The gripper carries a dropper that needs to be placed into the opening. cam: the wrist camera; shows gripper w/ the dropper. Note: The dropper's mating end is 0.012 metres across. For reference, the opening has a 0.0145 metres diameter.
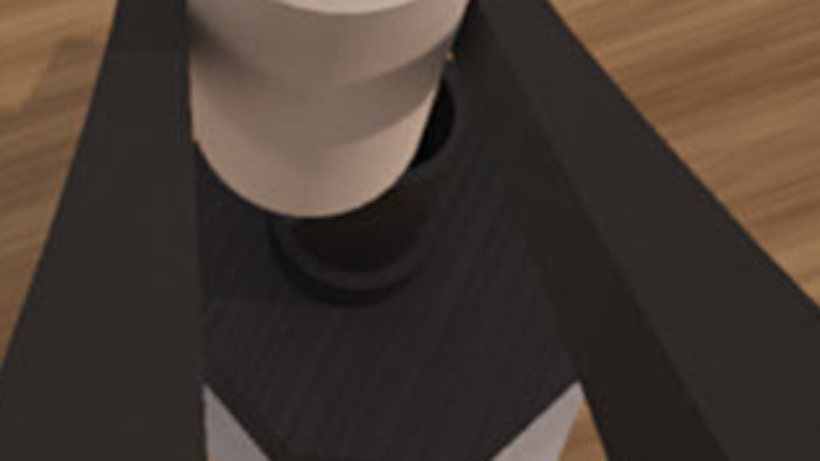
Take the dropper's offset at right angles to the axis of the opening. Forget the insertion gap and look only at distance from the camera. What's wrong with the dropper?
Too close to the camera.
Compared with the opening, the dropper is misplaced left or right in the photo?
Left
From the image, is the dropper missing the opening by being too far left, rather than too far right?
Yes
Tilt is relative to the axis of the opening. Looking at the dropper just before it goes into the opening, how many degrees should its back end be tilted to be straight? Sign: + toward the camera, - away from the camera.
-2.4°
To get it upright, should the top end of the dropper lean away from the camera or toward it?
away
